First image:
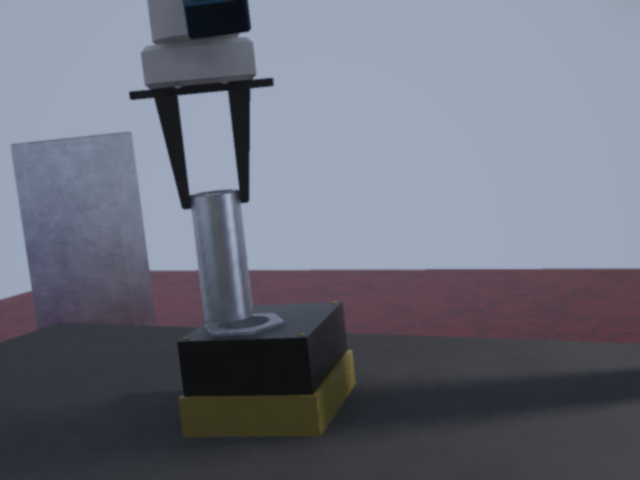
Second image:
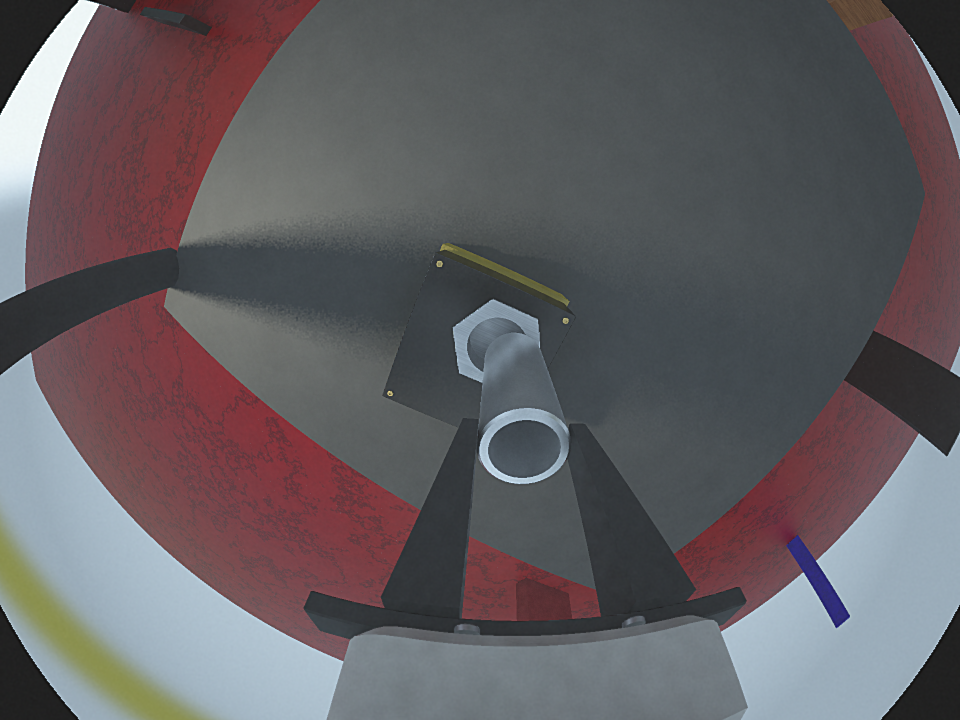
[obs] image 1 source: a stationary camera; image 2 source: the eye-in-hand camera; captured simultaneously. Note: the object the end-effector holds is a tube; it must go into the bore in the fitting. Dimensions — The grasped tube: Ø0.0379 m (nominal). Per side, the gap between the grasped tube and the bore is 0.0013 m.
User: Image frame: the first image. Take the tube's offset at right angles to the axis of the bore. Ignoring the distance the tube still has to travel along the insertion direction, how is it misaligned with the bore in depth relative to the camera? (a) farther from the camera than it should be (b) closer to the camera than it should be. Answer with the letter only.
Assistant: a
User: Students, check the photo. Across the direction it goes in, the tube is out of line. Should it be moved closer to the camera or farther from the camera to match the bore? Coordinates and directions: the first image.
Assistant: Closer
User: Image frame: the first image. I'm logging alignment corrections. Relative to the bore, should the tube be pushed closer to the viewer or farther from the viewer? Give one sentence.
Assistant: It should be pushed closer to the viewer.
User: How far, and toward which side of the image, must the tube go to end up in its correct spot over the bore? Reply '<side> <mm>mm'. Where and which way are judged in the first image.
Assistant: right 10.8mm
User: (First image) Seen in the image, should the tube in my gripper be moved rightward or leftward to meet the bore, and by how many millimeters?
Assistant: Rightward, 10.8 mm
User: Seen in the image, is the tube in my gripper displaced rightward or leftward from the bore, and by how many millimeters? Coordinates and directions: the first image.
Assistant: Leftward, 10.8 mm
